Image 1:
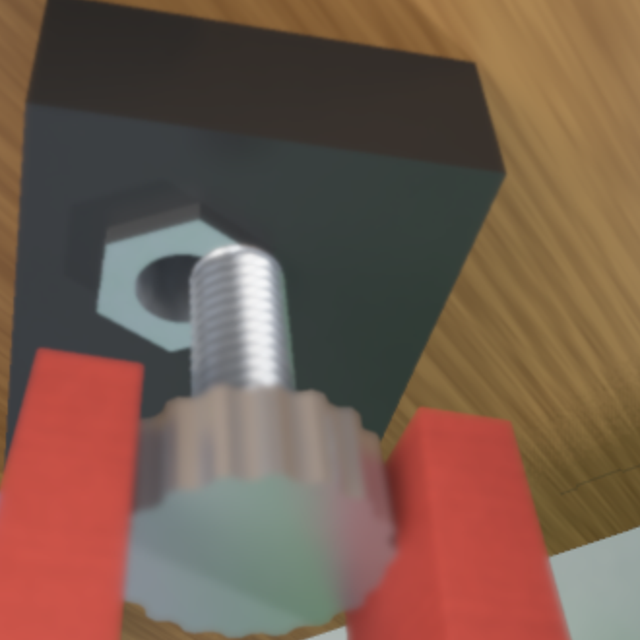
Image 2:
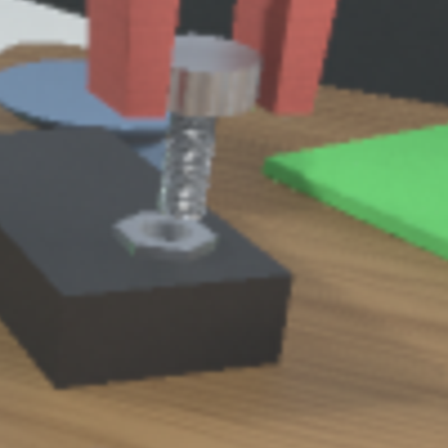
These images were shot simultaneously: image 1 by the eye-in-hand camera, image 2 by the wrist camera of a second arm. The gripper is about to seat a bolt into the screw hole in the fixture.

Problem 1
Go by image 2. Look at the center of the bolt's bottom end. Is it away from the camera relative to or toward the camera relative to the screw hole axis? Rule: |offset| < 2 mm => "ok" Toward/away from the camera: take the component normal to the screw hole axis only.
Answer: toward

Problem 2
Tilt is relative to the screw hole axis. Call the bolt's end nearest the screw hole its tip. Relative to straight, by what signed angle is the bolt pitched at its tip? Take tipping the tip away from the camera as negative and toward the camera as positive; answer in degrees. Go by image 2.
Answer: -3°

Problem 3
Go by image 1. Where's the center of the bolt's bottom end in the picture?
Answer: (236, 277)

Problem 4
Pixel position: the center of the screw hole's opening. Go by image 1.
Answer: (184, 289)

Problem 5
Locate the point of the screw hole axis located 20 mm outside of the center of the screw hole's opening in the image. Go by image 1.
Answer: (178, 460)

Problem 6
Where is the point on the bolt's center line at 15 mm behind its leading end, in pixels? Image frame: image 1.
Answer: (244, 413)

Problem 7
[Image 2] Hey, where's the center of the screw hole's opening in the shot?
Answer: (165, 230)

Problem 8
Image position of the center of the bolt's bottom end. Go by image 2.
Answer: (181, 211)

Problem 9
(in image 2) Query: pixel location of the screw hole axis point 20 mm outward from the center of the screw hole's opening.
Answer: (178, 124)

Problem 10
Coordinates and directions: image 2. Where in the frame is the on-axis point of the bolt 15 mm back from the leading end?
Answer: (191, 128)

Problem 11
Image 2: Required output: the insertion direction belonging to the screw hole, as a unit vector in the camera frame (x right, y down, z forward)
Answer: [-0.04, 0.91, 0.41]

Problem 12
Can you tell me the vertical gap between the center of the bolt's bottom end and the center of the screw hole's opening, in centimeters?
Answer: 0.81

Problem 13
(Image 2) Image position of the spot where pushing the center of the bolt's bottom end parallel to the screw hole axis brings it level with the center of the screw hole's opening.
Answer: (175, 254)

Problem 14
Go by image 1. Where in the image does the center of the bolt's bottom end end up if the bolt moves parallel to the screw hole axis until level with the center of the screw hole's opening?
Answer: (235, 214)

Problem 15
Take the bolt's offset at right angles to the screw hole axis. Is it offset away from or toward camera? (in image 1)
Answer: Toward

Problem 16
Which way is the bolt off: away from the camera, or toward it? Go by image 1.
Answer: toward
